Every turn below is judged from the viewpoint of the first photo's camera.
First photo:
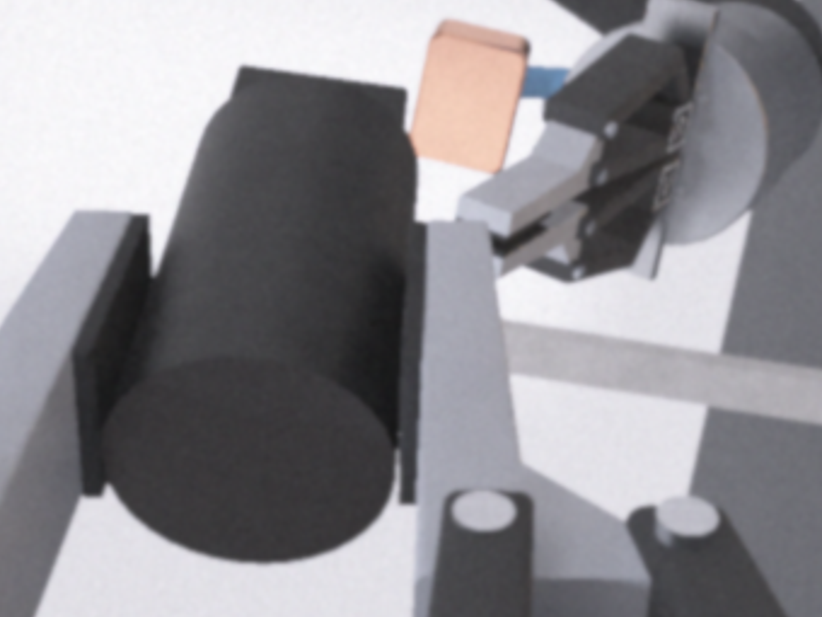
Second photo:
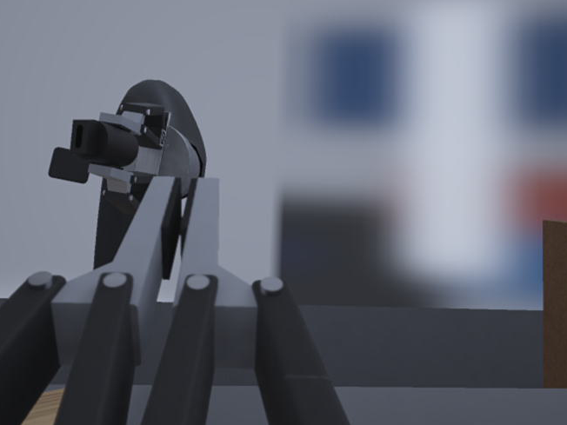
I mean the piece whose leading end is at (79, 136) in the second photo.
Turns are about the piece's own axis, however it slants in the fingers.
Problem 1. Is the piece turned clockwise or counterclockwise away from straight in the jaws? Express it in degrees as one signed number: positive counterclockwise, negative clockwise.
-7
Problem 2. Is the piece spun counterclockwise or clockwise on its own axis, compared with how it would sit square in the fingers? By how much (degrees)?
clockwise, 7°
